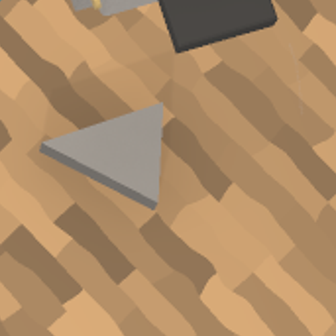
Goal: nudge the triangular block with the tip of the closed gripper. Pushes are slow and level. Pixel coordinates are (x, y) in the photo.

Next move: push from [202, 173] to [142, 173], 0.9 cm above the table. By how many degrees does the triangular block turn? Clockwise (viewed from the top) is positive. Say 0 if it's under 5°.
17
